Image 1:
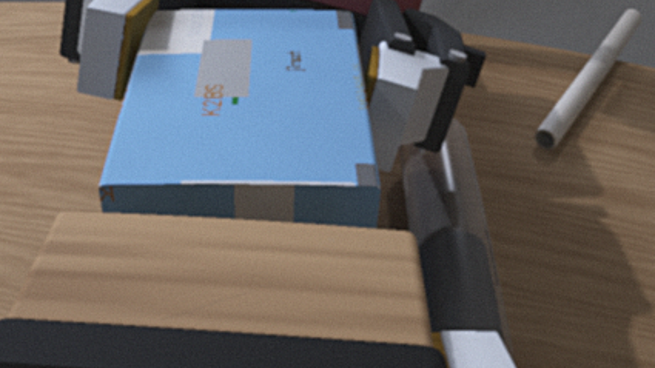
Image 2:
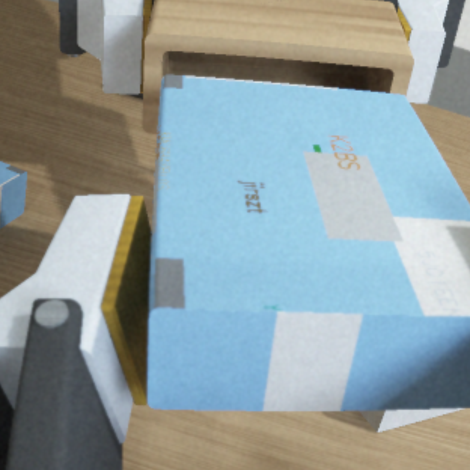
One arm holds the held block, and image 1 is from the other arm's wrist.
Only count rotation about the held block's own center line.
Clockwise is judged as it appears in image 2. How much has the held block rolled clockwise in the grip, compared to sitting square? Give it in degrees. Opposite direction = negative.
+11
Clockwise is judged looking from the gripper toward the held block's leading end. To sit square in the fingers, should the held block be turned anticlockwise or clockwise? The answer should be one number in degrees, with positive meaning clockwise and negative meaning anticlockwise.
-11
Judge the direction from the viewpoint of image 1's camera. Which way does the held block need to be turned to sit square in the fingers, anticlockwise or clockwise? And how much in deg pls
Clockwise, 11°
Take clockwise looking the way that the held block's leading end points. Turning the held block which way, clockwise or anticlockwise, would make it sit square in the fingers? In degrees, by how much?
Anticlockwise, 11°
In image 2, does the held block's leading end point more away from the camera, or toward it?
Away
